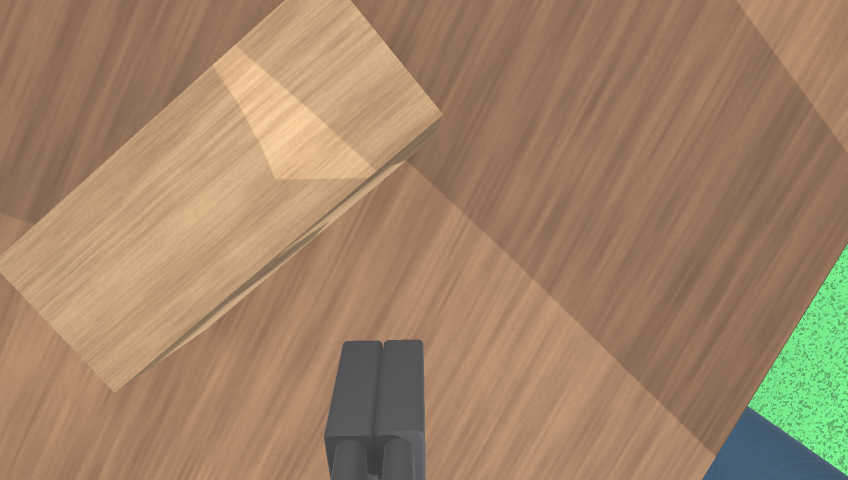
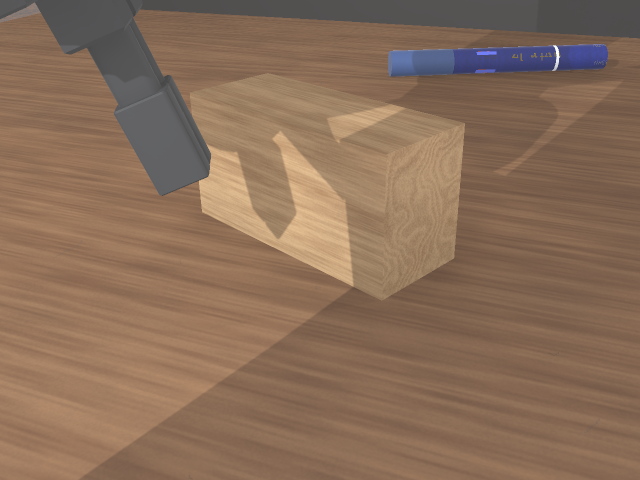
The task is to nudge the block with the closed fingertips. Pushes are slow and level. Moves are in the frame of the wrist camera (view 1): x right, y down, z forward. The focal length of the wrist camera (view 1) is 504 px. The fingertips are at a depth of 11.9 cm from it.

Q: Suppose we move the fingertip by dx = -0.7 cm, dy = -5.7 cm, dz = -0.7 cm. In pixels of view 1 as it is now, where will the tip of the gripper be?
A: (352, 118)

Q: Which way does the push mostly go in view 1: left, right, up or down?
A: up

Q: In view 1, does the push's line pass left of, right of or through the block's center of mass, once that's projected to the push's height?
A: Right of it

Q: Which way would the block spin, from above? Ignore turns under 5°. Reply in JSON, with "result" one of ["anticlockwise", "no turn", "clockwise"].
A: {"result": "anticlockwise"}
